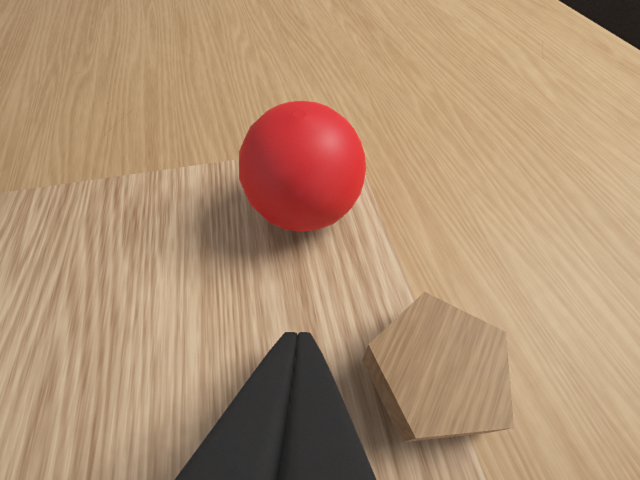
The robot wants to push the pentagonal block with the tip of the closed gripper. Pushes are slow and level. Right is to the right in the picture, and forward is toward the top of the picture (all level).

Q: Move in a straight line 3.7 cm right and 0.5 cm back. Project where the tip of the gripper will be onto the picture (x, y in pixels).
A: (382, 352)

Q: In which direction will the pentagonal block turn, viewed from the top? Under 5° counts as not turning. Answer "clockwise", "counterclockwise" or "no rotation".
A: no rotation

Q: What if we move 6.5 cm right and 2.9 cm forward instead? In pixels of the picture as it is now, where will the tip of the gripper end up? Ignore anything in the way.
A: (433, 281)

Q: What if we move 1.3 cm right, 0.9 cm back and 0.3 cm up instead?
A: (328, 360)

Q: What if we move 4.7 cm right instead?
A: (405, 341)
